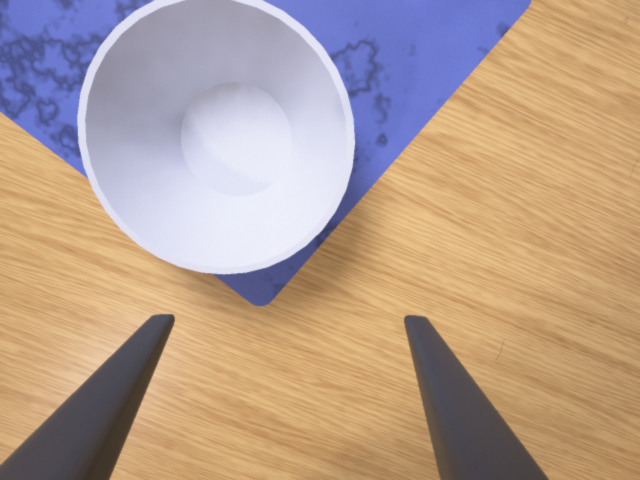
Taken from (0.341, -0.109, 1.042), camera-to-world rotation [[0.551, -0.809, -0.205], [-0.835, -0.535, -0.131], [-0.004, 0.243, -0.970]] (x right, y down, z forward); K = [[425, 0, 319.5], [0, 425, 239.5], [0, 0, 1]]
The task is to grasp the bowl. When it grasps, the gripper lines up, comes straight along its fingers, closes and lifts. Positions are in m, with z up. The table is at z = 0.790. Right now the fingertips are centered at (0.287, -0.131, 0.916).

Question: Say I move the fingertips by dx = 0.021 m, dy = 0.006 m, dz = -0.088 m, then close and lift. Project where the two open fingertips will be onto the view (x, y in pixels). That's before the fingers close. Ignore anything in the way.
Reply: (241, 206) and (386, 207)

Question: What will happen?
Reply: It swings in the fingers, since they grip too far from its center of mass.

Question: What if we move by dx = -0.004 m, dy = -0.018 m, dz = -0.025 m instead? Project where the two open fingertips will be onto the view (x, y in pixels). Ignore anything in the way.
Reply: (232, 322) and (422, 323)

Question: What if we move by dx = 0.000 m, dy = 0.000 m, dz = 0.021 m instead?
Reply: (148, 350) and (418, 352)

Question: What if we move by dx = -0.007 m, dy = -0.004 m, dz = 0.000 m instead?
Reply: (175, 340) and (401, 341)

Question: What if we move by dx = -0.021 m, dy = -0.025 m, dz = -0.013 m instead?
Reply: (220, 382) and (420, 383)
